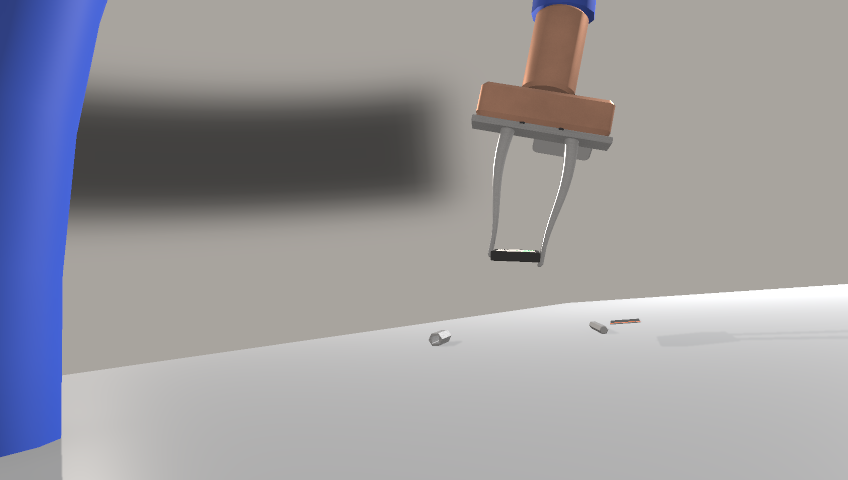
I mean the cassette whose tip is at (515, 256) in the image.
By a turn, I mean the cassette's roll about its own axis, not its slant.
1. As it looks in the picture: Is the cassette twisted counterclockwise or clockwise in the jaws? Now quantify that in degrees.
9.3 degrees counterclockwise
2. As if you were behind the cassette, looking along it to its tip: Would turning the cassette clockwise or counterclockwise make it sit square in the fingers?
Counterclockwise
